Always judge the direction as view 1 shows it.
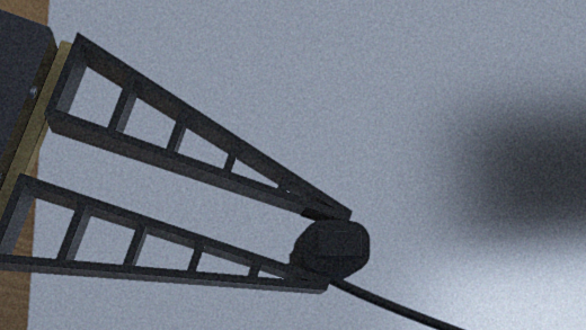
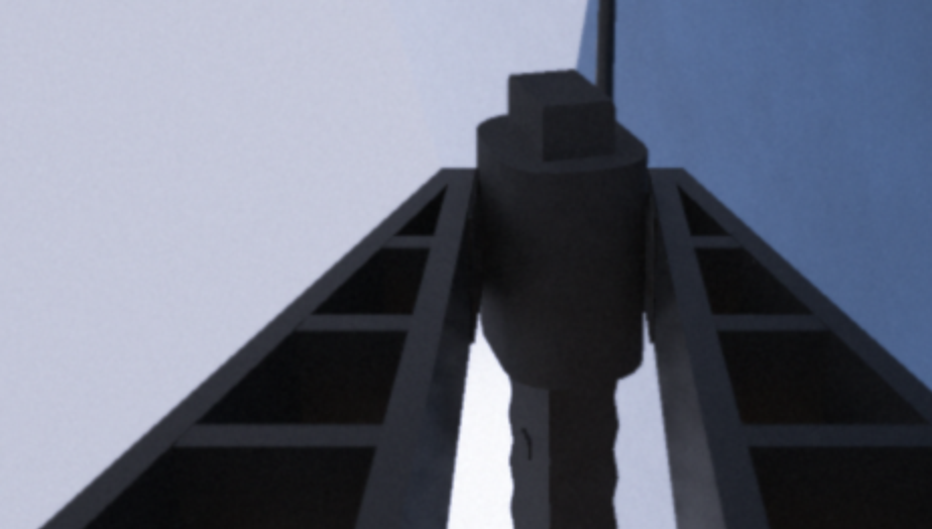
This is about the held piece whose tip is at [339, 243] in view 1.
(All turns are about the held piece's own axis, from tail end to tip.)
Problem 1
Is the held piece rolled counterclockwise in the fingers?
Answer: yes
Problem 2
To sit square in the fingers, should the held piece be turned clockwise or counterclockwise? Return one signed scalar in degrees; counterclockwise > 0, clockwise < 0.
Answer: -18
